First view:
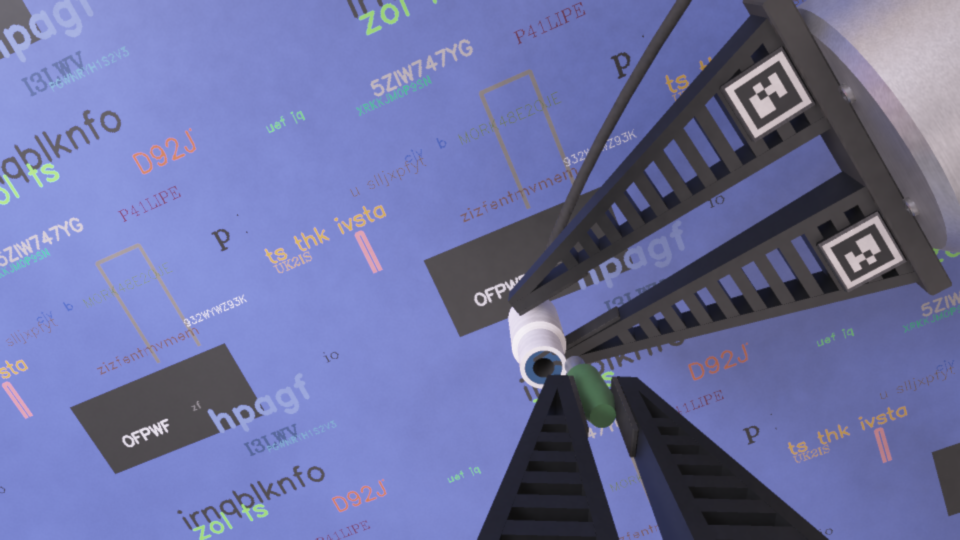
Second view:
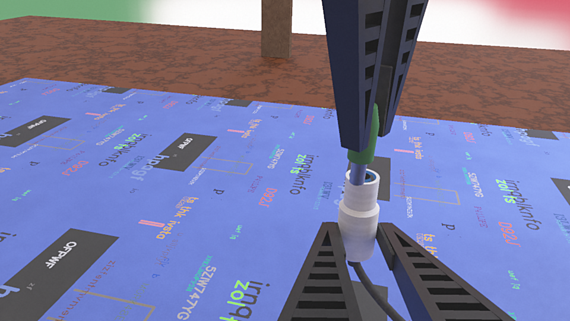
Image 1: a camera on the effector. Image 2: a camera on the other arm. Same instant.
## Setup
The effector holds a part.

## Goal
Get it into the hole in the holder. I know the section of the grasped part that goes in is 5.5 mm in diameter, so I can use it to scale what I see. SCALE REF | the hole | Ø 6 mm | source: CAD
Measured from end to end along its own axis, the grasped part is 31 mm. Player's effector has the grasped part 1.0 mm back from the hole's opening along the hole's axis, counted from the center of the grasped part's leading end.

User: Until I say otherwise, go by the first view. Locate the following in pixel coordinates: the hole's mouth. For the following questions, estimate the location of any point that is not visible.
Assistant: (543, 367)
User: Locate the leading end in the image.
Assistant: (573, 364)
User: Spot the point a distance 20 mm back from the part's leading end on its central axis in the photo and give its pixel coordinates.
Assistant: (591, 395)
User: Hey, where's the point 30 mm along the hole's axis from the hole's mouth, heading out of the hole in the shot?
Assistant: (555, 426)
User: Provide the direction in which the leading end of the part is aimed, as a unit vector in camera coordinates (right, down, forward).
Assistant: [-0.07, -0.25, 0.97]
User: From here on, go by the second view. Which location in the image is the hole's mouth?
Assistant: (362, 176)
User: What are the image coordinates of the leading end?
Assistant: (356, 183)
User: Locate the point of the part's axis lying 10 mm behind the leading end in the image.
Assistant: (359, 160)
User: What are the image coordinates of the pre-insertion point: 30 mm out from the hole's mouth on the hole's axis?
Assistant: (371, 100)
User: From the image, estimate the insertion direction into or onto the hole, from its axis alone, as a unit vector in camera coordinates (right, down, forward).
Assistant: [-0.01, 0.89, 0.45]
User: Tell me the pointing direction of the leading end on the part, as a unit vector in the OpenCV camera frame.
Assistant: [-0.02, 0.84, 0.54]
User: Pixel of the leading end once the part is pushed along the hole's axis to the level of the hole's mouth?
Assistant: (356, 185)
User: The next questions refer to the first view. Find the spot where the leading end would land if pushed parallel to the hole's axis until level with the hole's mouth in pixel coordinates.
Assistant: (573, 362)
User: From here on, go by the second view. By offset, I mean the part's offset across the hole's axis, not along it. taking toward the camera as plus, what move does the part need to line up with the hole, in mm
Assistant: -7.9 mm
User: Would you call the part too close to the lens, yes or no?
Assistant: Yes
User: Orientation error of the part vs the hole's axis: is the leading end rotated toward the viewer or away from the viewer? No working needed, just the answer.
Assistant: away
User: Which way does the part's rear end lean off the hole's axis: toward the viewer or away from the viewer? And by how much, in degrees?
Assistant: 6° toward
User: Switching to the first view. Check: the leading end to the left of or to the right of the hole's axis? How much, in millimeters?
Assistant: 8.1 mm right
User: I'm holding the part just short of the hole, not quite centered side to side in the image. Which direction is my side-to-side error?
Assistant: Rightward.
